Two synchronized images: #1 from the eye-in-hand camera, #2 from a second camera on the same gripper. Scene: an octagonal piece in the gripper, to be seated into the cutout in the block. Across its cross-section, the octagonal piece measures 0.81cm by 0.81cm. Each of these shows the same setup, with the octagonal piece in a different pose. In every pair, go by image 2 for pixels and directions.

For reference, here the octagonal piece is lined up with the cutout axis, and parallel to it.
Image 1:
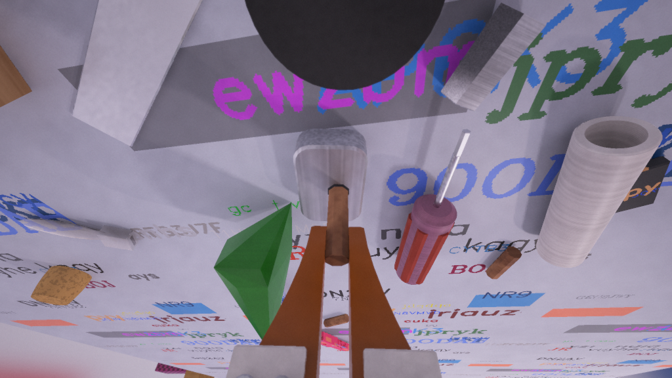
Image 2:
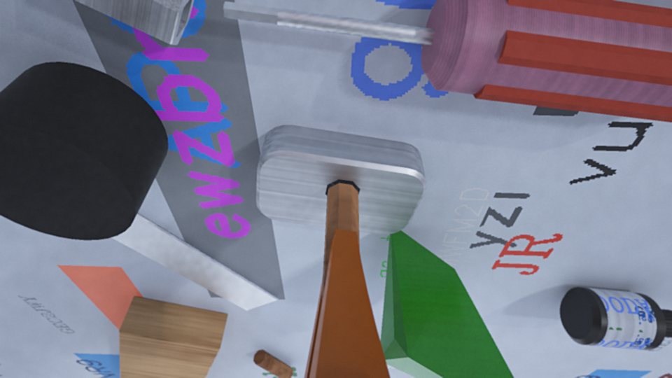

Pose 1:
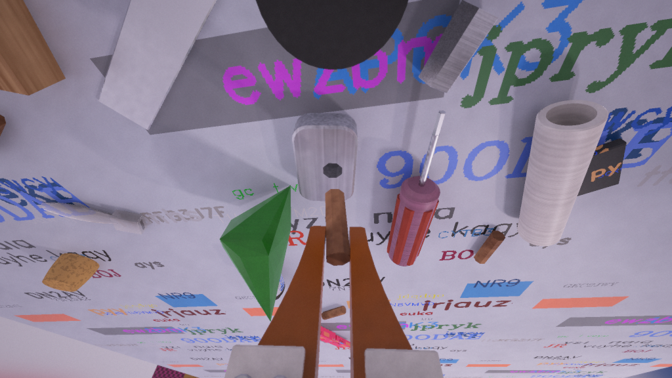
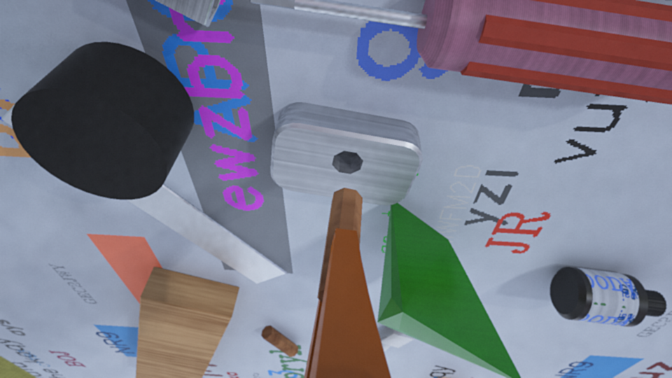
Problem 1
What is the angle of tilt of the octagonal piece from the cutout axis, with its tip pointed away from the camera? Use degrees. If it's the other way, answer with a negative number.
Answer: 4
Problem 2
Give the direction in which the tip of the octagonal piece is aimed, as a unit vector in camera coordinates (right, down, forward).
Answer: [0.09, -0.66, 0.74]

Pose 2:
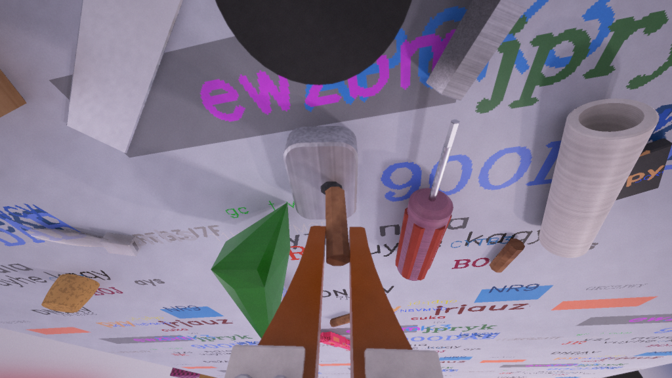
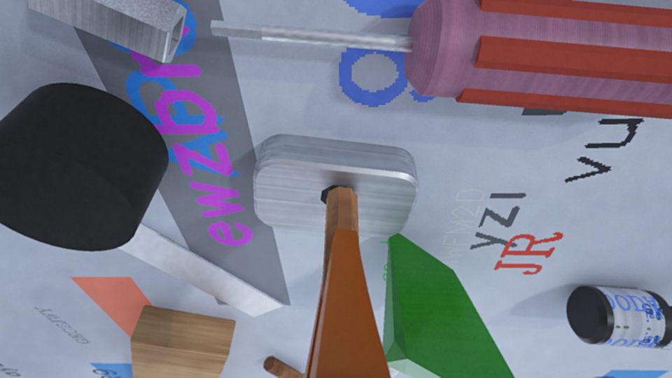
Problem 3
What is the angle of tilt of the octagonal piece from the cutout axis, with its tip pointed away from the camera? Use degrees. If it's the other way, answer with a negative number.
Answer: 3
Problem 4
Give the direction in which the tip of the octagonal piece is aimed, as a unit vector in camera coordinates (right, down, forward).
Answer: [0.02, -0.68, 0.73]
